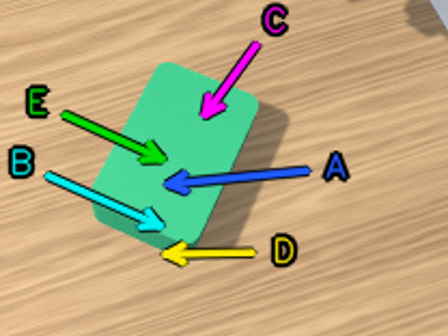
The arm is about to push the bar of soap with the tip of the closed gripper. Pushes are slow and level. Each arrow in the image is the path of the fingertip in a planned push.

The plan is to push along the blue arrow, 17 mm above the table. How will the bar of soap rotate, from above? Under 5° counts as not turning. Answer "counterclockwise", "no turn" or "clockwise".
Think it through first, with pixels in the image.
The push goes from [307, 170] to [168, 184].
In the image, it goes mostly left.
The center of mass is at [175, 158].
The push's line passes below the center of mass.
Pushing left, below the center of mass, turns it clockwise.
Answer: clockwise
